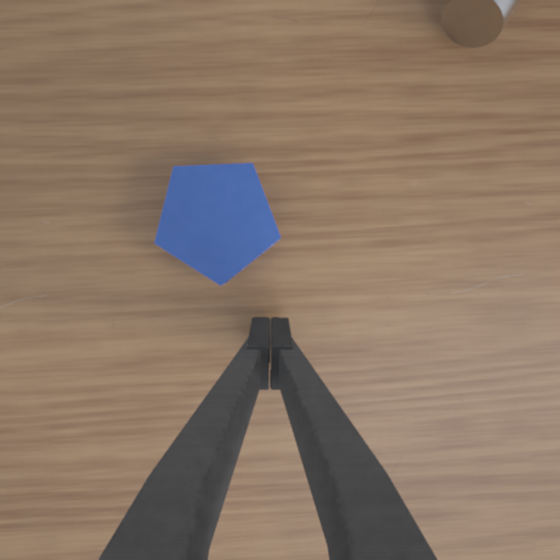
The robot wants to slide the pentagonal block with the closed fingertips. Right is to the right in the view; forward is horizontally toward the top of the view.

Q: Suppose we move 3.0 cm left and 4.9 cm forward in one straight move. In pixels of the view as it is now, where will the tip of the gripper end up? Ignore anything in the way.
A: (193, 212)

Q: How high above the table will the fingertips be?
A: 0.5 cm

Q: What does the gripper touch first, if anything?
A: The pentagonal block
